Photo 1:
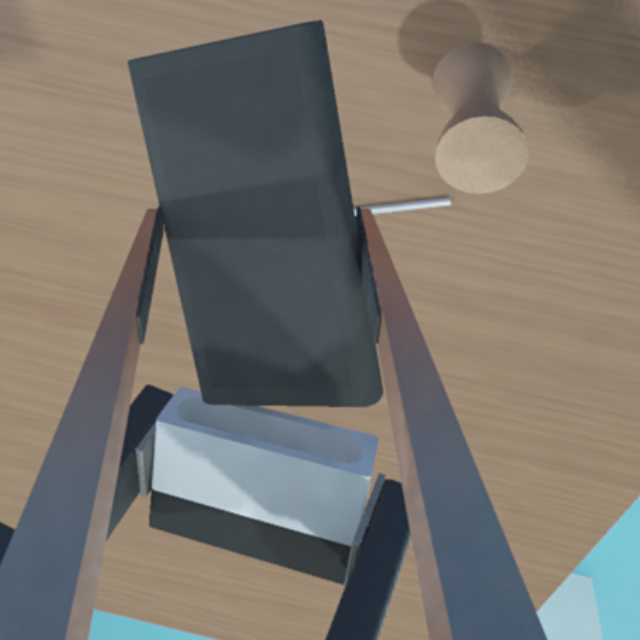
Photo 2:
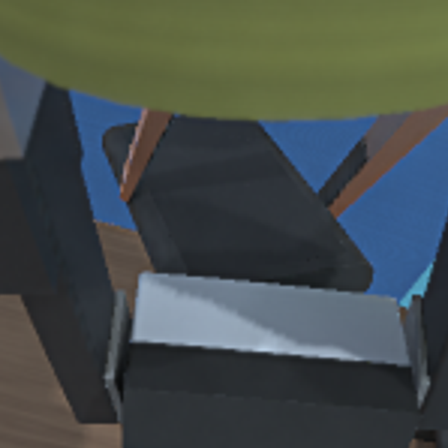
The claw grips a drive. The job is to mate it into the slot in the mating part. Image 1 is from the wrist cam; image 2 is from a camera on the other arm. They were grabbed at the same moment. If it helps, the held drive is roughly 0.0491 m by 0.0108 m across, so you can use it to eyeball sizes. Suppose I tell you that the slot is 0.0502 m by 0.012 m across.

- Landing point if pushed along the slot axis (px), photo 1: (285, 428)
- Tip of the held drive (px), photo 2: (279, 297)
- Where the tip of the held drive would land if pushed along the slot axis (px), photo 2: (281, 324)
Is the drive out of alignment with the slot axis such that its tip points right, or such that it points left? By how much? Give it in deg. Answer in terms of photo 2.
19° right
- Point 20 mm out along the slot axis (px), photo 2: (262, 261)
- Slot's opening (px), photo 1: (268, 428)
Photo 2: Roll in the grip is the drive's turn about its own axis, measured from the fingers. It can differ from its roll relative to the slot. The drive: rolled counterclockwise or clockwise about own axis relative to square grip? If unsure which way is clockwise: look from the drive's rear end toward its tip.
Clockwise
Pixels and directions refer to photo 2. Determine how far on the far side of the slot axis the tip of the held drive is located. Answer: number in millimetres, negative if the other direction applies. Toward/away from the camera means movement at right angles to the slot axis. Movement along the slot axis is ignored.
2.8
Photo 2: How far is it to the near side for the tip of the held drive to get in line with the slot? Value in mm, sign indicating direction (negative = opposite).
2.8
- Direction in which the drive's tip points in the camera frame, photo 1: [0.19, 0.96, 0.22]
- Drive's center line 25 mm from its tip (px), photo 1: (272, 306)
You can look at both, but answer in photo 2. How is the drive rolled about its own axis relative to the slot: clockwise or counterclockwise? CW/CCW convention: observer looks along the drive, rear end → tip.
Clockwise
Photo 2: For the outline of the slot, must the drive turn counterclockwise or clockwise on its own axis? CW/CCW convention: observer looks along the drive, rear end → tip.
Counterclockwise
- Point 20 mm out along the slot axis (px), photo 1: (278, 361)
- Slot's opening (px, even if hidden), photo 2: (265, 315)
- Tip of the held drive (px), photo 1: (289, 396)
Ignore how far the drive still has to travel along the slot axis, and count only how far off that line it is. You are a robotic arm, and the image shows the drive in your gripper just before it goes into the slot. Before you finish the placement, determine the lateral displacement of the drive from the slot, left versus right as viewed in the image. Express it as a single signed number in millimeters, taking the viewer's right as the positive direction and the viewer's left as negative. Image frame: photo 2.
+3.5 mm
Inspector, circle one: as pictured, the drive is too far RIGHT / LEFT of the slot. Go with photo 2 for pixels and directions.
Right
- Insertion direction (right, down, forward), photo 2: [0.04, 0.74, -0.68]
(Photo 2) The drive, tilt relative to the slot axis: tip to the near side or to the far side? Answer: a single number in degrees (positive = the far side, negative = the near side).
1
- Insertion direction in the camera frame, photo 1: [-0.11, 0.93, 0.34]
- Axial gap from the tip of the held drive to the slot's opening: 9.6 mm
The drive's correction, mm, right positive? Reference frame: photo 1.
-4.3 mm
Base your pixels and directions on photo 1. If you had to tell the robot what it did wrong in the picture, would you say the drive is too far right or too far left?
I'd say it's too far right.
